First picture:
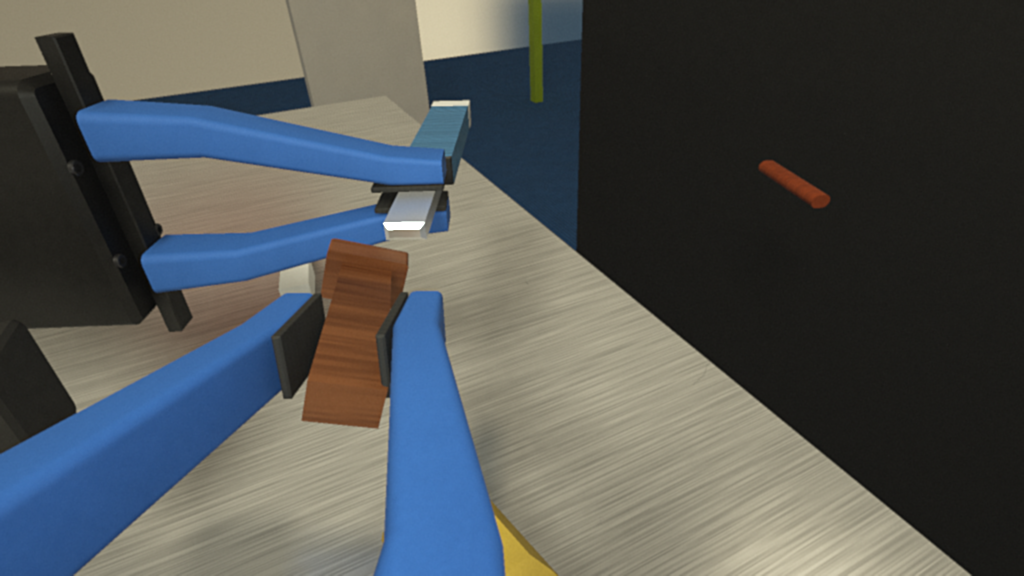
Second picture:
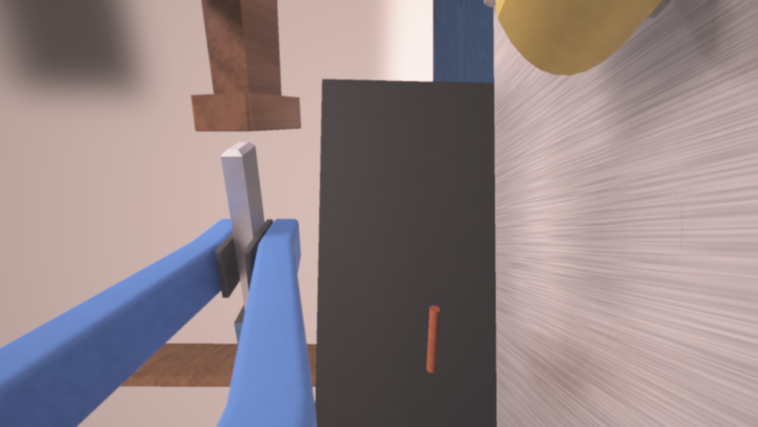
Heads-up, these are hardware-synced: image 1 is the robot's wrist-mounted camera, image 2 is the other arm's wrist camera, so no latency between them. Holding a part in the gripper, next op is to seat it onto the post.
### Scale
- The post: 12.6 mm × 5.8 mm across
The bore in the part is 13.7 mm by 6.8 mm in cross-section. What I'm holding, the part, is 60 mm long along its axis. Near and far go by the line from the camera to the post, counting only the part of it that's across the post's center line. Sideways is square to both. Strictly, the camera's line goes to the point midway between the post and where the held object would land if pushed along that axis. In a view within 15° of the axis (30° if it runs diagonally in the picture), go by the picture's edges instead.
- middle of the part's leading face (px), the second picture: (252, 130)

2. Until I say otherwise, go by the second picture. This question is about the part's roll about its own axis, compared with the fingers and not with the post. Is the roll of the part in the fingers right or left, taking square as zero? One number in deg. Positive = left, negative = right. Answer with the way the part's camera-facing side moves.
+18.3
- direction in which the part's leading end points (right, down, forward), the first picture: [-0.15, -0.51, 0.84]
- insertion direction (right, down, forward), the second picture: [0.00, 0.92, 0.39]

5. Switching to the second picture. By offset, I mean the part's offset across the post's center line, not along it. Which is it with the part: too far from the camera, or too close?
Too close to the camera, 13.4 mm.

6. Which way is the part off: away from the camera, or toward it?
toward

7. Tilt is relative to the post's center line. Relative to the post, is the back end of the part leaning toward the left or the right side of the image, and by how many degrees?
Toward the right side, 2.2 degrees

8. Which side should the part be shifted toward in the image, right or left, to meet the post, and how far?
Left, 4.1 mm

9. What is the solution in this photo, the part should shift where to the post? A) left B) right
A
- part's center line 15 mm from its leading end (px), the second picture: (246, 66)
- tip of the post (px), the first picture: (404, 233)
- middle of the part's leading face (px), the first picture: (366, 267)
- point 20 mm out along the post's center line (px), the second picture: (227, 70)
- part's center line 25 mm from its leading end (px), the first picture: (359, 313)
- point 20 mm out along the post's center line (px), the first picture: (391, 266)
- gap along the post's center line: 0.66 cm

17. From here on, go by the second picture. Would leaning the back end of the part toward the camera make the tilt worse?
No

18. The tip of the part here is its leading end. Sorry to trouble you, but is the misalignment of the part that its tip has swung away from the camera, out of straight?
No
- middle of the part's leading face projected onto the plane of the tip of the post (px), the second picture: (255, 155)
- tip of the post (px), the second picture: (238, 145)
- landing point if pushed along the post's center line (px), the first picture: (371, 257)

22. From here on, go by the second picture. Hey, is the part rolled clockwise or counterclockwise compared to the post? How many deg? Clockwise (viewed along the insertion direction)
18.4° clockwise

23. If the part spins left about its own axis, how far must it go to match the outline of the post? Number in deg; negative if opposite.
-18.4
